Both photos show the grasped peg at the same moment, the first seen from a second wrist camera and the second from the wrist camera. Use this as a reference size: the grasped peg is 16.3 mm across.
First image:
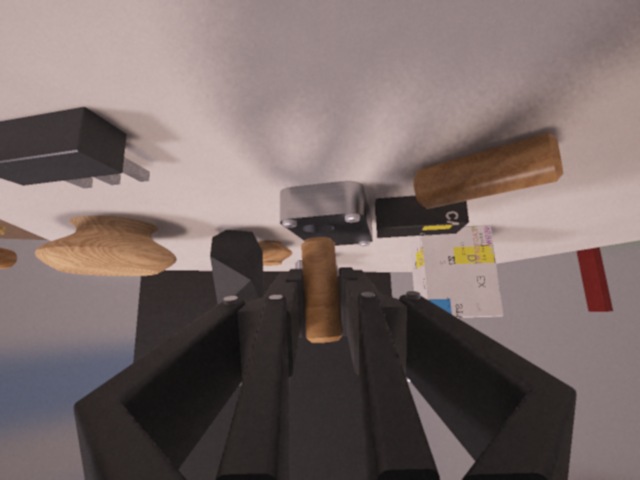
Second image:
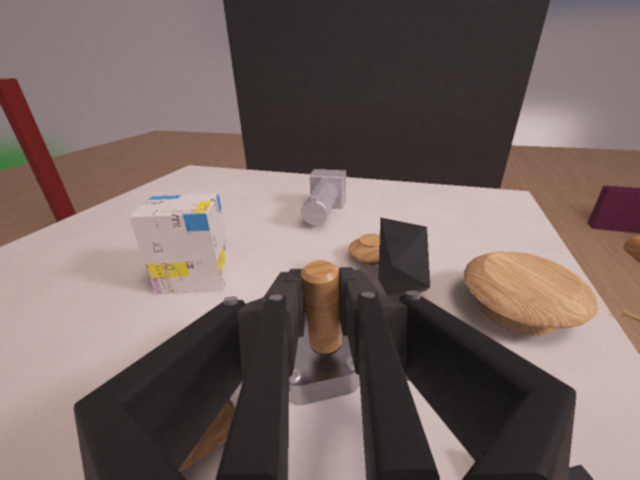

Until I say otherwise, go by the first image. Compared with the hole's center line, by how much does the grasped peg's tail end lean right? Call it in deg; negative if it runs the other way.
+3
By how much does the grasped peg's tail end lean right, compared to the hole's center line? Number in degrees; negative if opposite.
+3
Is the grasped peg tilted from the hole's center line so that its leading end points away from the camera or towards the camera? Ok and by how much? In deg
away, 1 degree
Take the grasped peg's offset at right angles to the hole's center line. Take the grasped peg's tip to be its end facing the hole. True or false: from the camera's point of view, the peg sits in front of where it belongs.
True
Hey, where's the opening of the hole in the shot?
(317, 228)
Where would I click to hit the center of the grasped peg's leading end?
(317, 240)
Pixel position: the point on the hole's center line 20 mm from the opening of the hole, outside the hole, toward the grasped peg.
(318, 267)
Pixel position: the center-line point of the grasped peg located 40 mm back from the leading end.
(323, 326)
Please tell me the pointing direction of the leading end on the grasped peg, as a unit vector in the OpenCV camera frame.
[-0.07, -0.97, 0.22]
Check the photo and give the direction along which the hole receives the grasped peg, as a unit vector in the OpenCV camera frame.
[-0.03, -0.98, 0.21]
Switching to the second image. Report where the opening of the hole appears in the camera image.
(325, 342)
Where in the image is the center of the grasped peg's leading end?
(325, 342)
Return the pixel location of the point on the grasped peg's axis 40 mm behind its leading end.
(320, 279)
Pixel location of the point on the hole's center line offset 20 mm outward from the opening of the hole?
(324, 314)
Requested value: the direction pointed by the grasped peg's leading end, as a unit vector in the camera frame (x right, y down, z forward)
[0.07, 0.86, 0.51]
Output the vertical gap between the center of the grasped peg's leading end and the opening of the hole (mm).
7.5 mm
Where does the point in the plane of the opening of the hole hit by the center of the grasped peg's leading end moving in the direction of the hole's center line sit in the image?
(325, 353)
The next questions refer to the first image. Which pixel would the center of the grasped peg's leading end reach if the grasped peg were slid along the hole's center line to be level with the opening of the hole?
(317, 225)
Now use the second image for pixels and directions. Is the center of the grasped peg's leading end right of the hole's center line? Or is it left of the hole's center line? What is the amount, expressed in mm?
right, 0.2 mm
